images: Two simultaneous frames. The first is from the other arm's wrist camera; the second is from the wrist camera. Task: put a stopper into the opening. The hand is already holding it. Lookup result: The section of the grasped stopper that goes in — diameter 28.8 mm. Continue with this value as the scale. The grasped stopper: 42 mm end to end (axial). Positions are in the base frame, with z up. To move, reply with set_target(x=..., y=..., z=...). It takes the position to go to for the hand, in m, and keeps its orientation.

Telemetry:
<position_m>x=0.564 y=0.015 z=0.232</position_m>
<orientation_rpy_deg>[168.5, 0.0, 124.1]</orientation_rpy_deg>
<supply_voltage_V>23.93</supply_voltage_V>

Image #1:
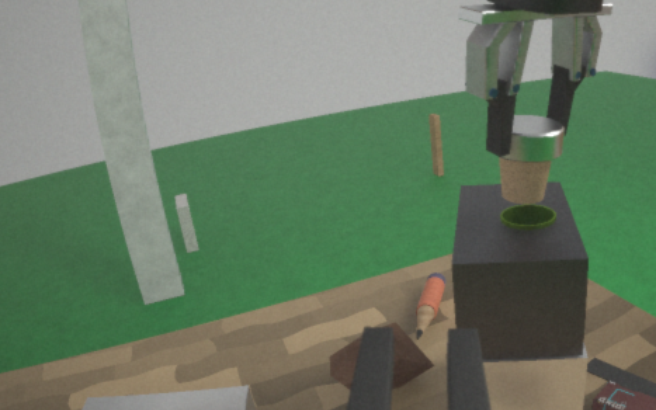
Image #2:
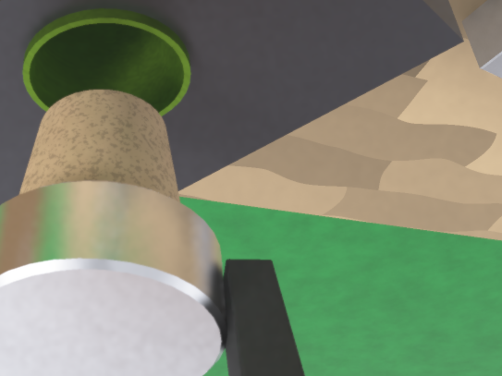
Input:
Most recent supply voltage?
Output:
23.93 V
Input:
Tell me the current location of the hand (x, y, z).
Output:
x=0.564 y=0.015 z=0.232
